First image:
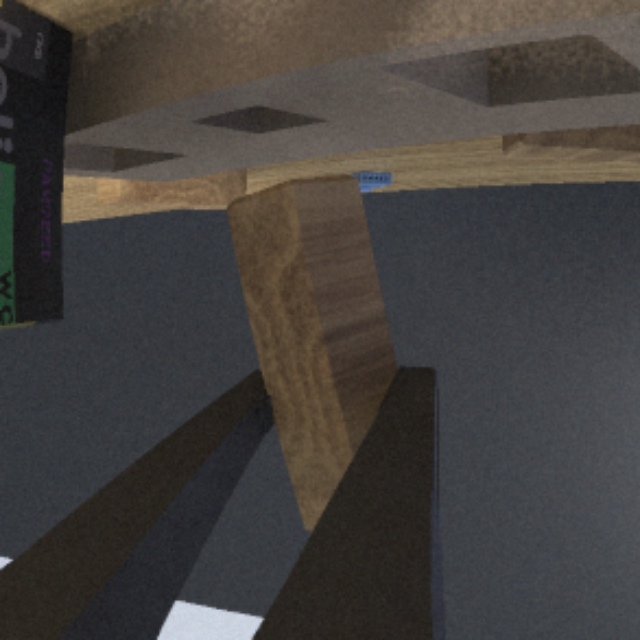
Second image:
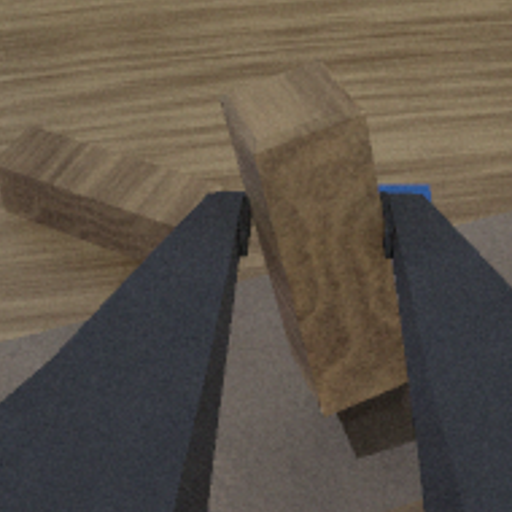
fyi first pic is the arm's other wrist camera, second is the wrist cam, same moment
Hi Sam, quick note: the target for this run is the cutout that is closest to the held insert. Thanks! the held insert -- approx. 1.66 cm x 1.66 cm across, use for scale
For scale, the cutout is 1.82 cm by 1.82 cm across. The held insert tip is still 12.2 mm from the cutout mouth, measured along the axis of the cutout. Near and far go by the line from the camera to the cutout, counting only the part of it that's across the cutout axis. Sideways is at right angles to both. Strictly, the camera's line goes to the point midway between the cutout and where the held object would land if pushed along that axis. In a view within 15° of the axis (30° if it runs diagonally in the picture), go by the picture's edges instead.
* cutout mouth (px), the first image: (258, 120)
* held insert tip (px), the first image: (291, 186)
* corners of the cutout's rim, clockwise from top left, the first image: (187, 122), (258, 105), (330, 120), (259, 133)
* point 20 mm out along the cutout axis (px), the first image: (256, 234)
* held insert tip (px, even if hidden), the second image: (350, 372)
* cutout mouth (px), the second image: (384, 407)
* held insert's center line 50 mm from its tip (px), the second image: (300, 152)
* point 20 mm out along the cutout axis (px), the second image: (391, 343)
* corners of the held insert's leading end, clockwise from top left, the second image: (300, 361), (370, 332), (402, 383), (328, 414)
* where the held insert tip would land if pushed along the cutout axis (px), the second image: (348, 409)
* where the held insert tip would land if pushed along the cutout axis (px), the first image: (293, 116)

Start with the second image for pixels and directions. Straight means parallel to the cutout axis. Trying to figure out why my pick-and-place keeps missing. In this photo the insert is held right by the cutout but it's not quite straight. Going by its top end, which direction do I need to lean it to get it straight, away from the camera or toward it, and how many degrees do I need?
Toward the camera, 3.4°

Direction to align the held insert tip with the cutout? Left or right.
right

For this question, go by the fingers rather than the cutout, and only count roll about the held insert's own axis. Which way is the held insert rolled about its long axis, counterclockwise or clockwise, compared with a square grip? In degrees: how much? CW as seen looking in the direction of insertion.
counterclockwise, 21.3 degrees

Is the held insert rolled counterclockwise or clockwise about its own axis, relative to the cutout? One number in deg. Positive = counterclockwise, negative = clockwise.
1.8

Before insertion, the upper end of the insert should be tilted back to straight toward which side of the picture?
Right

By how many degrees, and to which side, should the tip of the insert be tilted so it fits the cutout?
10.8° to the left
